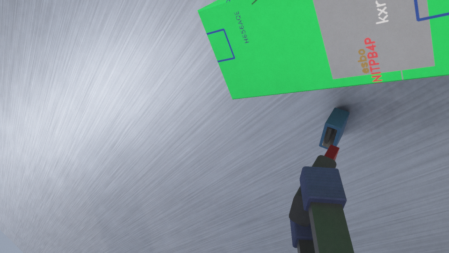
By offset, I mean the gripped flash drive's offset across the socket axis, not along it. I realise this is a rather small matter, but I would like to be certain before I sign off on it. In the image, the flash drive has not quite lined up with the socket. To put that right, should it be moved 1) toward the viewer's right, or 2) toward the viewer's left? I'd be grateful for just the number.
2
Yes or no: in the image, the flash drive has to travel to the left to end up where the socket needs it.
Yes
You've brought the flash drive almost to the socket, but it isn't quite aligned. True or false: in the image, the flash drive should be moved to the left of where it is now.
True
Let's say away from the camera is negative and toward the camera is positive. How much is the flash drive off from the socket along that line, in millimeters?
-2.7 mm
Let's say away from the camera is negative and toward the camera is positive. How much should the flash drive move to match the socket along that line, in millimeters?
+2.7 mm
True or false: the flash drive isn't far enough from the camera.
False
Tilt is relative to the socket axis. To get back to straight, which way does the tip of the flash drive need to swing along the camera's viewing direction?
Toward the camera
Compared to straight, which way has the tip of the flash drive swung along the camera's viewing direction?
Away from the camera
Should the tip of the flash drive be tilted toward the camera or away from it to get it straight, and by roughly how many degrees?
Toward the camera, 2°
